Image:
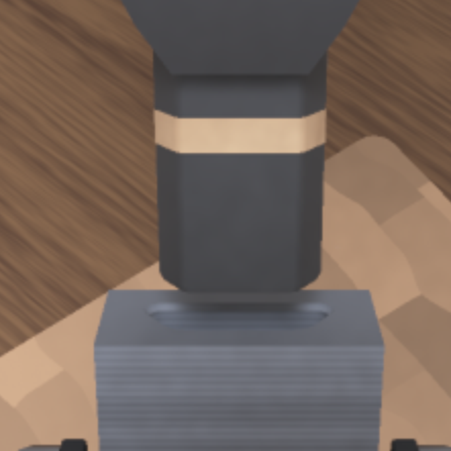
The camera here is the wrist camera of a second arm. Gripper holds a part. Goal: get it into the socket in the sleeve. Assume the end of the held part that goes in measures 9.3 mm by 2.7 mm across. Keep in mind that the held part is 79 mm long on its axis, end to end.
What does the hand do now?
It's lined up and straight, so push it straight in.

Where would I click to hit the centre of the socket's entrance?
[239, 316]

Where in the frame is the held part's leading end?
[240, 285]

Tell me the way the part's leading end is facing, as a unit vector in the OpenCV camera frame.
[0.00, 0.88, 0.47]

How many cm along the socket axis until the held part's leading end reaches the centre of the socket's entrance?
0.2 cm

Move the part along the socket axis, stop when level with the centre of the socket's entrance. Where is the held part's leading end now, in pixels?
[240, 317]
